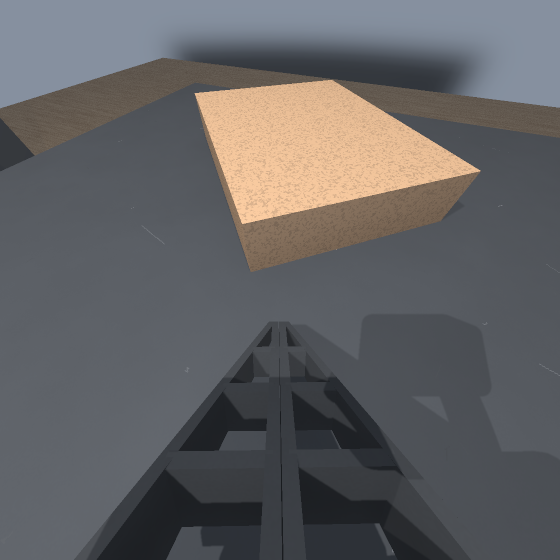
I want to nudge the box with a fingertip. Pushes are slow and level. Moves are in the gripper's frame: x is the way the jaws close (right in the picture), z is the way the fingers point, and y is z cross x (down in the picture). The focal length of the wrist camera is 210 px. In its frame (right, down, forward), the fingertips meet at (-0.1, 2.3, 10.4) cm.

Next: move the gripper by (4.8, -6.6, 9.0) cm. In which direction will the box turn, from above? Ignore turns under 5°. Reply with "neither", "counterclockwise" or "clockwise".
counterclockwise
